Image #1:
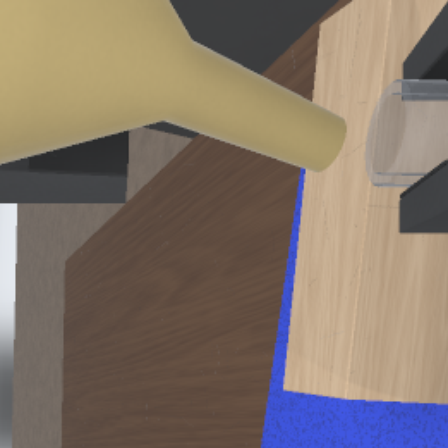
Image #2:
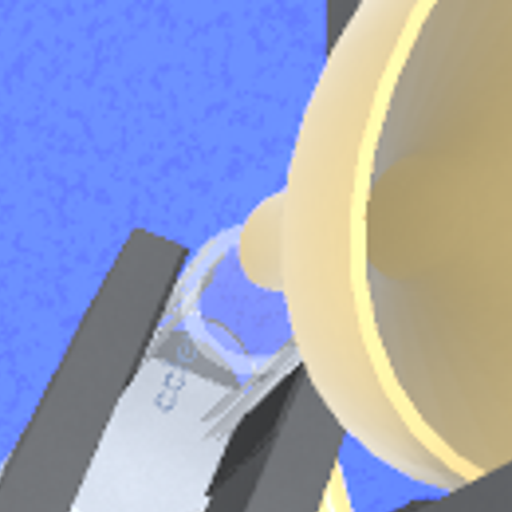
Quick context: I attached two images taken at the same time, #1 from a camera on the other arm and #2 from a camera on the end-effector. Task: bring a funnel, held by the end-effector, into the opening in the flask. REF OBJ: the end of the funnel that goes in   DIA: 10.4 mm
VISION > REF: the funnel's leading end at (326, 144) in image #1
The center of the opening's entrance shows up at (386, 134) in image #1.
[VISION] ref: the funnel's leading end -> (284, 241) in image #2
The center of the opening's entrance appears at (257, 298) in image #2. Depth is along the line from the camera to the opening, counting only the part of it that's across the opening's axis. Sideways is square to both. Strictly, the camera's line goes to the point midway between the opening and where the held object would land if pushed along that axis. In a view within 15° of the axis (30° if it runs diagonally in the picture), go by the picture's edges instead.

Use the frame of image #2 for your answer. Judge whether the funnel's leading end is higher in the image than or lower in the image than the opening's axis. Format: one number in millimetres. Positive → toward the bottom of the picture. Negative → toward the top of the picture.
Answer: -1.3
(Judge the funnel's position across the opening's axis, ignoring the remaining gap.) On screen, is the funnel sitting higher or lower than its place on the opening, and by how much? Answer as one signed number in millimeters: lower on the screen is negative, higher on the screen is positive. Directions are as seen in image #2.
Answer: +1.3 mm
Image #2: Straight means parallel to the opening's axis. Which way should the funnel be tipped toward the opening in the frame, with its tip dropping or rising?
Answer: dropping
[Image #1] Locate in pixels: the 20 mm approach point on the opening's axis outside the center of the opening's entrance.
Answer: (259, 131)
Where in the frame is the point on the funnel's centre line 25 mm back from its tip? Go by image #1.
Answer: (187, 86)
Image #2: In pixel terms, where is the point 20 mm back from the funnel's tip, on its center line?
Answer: (380, 223)
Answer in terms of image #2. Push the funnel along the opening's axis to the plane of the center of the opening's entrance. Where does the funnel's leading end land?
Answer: (247, 285)
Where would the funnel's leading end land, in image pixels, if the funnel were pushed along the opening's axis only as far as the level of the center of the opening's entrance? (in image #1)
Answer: (384, 146)
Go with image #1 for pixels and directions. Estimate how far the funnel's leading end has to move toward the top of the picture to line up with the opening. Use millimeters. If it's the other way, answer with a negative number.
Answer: 1.6
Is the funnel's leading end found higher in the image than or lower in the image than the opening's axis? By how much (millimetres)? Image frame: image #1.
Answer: 1.6 mm lower
